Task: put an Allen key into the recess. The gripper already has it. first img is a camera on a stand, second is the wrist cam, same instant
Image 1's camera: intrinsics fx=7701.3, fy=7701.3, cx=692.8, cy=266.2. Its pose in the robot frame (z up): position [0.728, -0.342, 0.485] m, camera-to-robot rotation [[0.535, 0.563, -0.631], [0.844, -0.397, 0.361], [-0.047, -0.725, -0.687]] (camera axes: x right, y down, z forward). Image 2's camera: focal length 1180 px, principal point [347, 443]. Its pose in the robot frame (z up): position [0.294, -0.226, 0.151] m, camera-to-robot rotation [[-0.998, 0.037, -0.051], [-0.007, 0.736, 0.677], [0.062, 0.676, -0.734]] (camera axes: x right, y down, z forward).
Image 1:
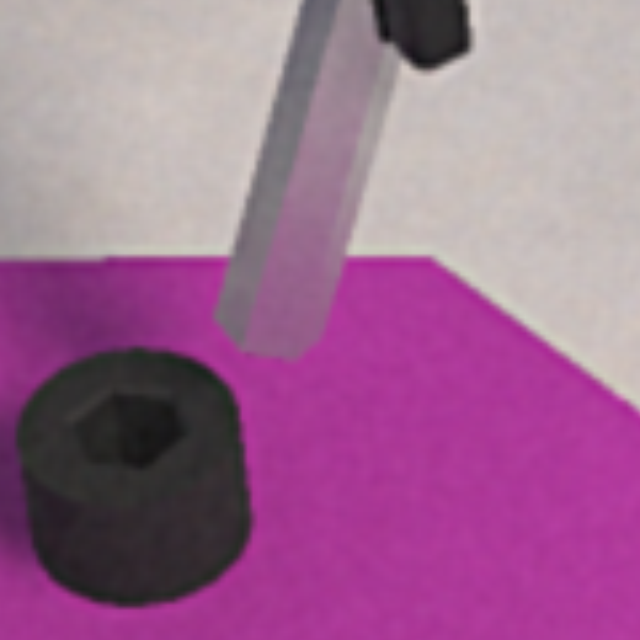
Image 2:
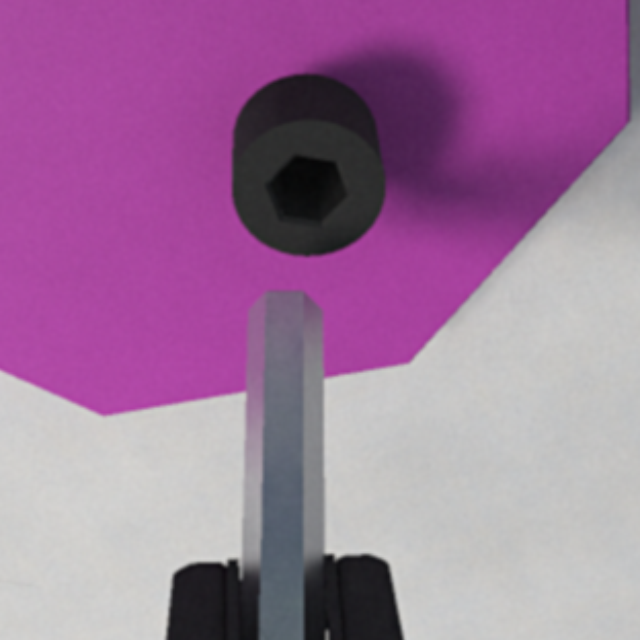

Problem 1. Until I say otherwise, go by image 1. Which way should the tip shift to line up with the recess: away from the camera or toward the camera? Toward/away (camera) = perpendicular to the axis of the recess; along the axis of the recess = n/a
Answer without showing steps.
toward
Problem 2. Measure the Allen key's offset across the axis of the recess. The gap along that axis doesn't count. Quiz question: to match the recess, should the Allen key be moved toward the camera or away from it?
Toward it
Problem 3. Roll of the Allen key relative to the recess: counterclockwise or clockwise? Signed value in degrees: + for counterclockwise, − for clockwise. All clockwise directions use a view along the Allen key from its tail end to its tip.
12
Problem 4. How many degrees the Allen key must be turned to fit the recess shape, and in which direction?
12° clockwise
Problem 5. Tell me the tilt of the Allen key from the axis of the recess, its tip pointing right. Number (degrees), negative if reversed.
-18
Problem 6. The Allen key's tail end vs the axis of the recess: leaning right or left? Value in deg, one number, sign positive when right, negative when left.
18
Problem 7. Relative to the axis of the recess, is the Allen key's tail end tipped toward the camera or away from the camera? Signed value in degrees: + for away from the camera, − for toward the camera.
6
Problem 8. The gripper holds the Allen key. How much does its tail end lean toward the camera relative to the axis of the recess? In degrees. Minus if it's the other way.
-6
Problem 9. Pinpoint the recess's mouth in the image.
[128, 425]
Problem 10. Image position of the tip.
[266, 332]
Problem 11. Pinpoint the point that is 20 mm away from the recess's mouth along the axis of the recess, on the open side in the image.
[105, 257]
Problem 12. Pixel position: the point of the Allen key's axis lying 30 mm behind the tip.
[346, 50]
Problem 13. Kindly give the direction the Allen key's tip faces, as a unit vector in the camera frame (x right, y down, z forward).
[-0.25, 0.79, 0.55]
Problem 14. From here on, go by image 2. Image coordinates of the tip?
[285, 306]
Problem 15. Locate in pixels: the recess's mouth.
[309, 191]
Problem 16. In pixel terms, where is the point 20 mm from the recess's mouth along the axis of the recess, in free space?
[316, 283]
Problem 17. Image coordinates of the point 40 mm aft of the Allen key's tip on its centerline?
[283, 602]
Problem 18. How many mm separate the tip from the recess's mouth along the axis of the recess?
7.0 mm
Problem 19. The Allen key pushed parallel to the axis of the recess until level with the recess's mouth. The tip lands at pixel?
[284, 275]
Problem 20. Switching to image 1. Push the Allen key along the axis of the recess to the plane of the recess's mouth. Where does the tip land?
[273, 390]
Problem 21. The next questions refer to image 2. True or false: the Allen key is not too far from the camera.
False
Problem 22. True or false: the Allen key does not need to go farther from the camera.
True
